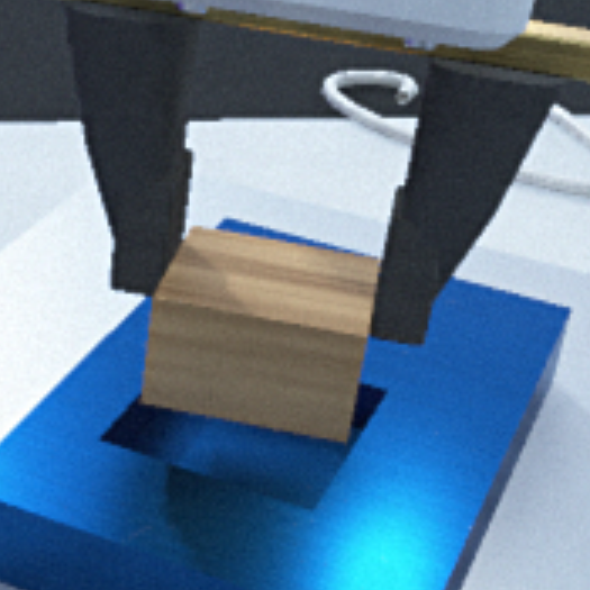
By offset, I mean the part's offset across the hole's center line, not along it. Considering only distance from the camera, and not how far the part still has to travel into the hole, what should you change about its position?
Move it closer to the camera
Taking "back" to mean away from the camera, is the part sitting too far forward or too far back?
too far back
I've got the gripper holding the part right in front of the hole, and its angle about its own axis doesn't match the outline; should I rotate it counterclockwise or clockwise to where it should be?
Rotate it 14° clockwise.
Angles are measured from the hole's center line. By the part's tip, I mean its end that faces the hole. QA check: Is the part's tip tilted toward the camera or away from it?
The tip is tilted 7° toward the camera.
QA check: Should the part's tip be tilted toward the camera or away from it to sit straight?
The tip should be tilted 7° away from the camera.
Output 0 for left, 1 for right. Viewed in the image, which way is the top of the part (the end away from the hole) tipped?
1
